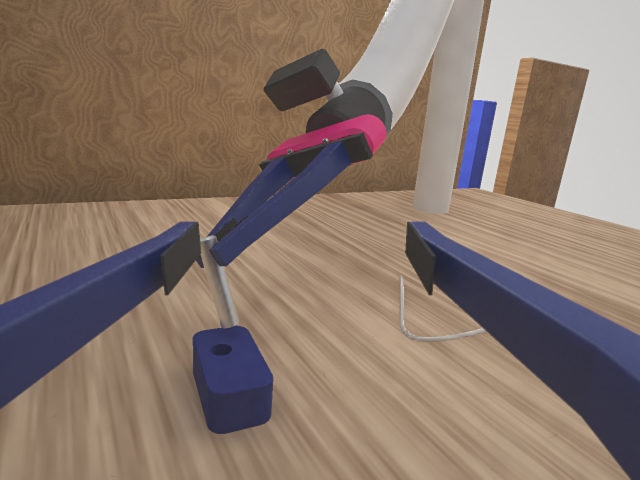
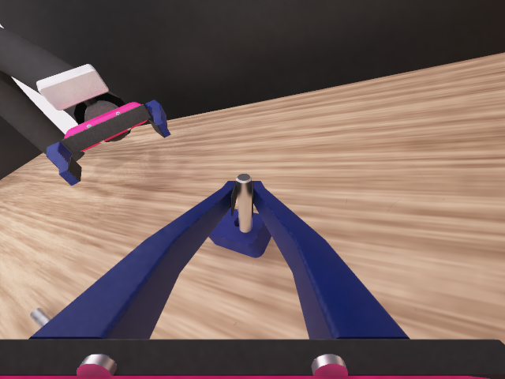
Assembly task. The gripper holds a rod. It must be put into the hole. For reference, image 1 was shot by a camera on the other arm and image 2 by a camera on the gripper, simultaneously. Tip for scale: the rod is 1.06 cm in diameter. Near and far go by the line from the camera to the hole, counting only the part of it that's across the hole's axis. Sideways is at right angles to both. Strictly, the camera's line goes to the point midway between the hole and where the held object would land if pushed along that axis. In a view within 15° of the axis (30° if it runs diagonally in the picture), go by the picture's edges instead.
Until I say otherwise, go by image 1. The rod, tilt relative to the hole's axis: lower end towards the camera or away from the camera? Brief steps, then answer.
If it were straight, the rod would be seen about 61° from end-on
It's seen about 73° from end-on
Its tail end leans 73 - 61 = 12° away from the camera, so its lower end points towards the camera
Answer: Towards
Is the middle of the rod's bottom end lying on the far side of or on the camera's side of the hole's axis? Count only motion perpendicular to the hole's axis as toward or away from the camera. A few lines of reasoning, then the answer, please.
Image 1: lower end at [230, 326], hole at [221, 349]
Image 2: lower end at [245, 228], hole at [239, 221]
Let g be the gap along the axis, d the offset away from image 1's camera, and s the offset to the right in image 1
s ≈ 4.9 mm
In image 1 it looks 12.6 mm out along the axis: 0.84 g + 0.54 d - 0.01 s = 12.6
In image 2 it looks -7.4 mm out along the axis: 0.69 g - 0.67 d - 0.27 s = -7.4
Solving: g = 5.6 mm, d = 14.8 mm
Answer: Far side
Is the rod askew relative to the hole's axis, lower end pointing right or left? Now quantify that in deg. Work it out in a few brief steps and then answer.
Lower end at [230, 326]
50 mm back along its center line: [207, 241]
If it were straight, that would be at [232, 242]
The difference has a component of 25.7 px left
At about 1.91 px/mm, that's 25.7 / 1.91 = 13.5 mm
Its tail end leans asin(13.5 / 50) = 16° that way, so its lower end points right
Answer: Right, 16°
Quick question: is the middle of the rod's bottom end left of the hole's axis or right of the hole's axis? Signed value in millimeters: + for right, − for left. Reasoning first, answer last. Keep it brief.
Lower end at [230, 326], hole at [221, 349]
Gap along the axis ≈ 5.5 mm
Pushed straight in, it lands at [230, 334]
Its miss has a component of 9.1 px right
Scale that way ≈ 1.86 px/mm
Offset = 9.1 / 1.86 = 4.9 mm
Answer: 4.9
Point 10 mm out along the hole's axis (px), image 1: [221, 333]
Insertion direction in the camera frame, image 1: [-0.08, 0.95, 0.30]
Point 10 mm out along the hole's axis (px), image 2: [235, 214]
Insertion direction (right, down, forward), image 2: [0.33, 0.69, 0.64]
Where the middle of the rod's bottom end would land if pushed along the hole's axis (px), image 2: [247, 232]
